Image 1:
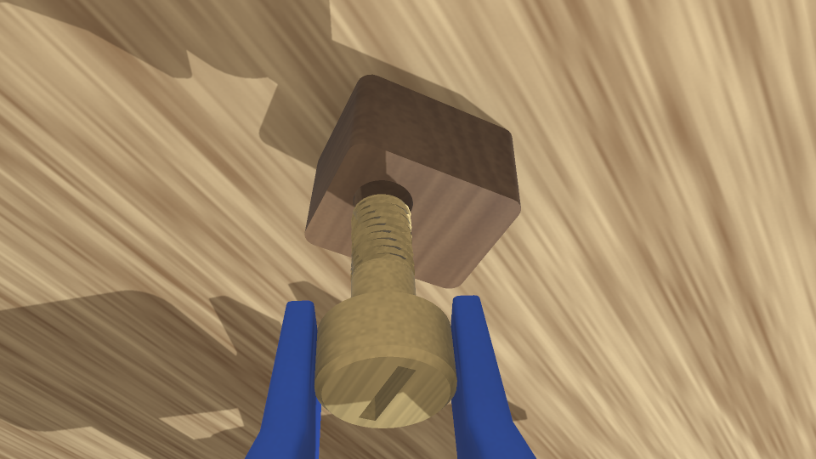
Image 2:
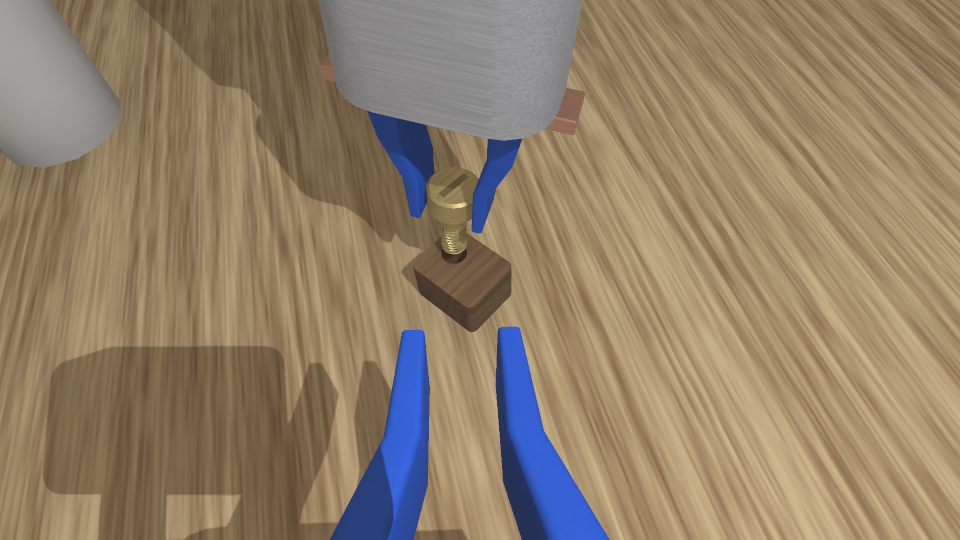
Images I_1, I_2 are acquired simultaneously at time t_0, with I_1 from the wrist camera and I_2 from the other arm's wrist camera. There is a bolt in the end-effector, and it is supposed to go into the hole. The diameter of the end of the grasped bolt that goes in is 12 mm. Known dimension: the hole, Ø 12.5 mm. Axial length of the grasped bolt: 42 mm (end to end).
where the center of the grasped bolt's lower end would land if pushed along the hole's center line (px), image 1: [382, 198]
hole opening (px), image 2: [454, 253]
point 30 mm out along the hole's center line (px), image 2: [448, 213]
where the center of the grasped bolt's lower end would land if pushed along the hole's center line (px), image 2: [454, 250]
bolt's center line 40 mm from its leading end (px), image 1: [386, 384]
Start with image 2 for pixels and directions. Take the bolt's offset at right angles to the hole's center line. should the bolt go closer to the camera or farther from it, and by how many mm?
closer to the camera, 1 mm
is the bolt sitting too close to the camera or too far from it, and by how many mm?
too far from the camera, 1 mm
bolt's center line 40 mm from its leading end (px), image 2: [453, 188]
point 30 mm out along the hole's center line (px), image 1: [374, 318]
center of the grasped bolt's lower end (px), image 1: [381, 214]
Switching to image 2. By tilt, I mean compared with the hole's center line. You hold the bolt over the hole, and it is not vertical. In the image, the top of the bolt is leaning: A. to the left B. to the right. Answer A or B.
B
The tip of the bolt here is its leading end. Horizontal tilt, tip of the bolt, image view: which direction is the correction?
Right
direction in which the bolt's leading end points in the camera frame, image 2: [-0.03, 0.55, 0.83]
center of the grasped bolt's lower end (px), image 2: [453, 244]
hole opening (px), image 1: [382, 202]
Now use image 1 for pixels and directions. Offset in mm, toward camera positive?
1 mm
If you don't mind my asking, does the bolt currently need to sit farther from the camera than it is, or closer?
farther
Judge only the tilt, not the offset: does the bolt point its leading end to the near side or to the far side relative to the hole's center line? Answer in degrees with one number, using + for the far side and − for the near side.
+2
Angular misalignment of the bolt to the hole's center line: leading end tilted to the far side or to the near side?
far side
